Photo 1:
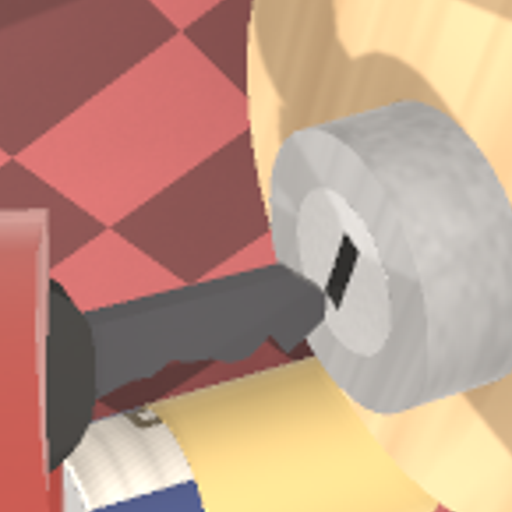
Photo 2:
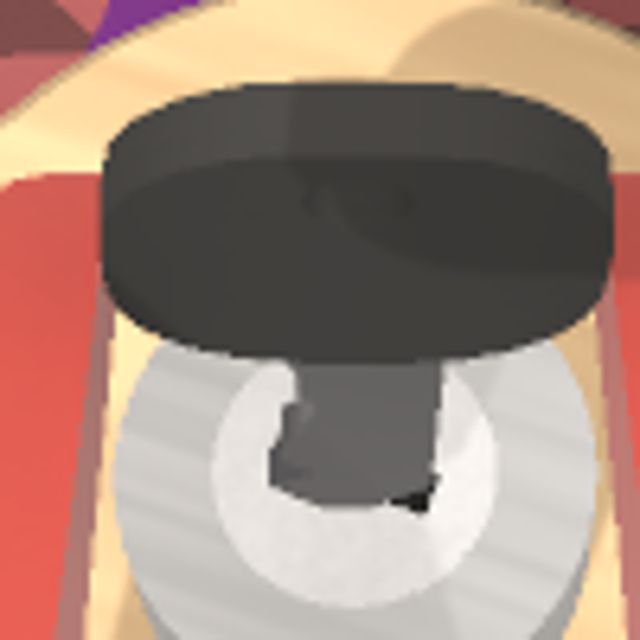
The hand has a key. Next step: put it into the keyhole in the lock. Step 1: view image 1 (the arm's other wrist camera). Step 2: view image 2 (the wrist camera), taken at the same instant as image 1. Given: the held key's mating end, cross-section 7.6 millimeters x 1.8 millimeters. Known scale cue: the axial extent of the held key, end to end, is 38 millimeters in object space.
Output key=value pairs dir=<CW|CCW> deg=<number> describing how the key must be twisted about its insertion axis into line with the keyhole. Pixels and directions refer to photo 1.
dir=CW deg=20.7
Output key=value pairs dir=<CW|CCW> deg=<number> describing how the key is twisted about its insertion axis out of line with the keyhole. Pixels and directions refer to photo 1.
dir=CCW deg=20.7
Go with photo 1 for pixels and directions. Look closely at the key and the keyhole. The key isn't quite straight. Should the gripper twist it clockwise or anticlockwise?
clockwise
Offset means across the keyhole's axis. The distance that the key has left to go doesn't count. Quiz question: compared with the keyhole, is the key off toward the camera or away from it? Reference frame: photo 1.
Toward it
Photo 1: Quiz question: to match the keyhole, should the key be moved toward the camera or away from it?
Away from it
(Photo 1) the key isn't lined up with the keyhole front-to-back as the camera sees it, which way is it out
forward, toward the camera
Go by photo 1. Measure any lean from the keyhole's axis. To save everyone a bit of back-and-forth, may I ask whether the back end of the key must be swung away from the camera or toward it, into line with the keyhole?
Away
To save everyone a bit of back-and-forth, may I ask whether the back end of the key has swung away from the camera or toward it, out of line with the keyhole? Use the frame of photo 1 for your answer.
Toward
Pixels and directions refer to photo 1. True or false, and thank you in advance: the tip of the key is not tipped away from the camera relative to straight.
False
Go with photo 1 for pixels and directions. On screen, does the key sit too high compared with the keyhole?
No
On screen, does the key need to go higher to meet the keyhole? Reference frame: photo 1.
Yes
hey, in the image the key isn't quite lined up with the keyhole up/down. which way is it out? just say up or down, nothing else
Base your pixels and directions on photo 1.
down
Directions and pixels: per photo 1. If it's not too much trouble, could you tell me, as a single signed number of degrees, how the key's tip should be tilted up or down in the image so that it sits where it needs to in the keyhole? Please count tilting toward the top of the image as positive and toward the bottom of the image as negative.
+2.4°
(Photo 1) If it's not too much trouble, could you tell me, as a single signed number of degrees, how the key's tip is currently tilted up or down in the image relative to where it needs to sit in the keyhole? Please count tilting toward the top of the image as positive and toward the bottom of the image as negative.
-2.4°
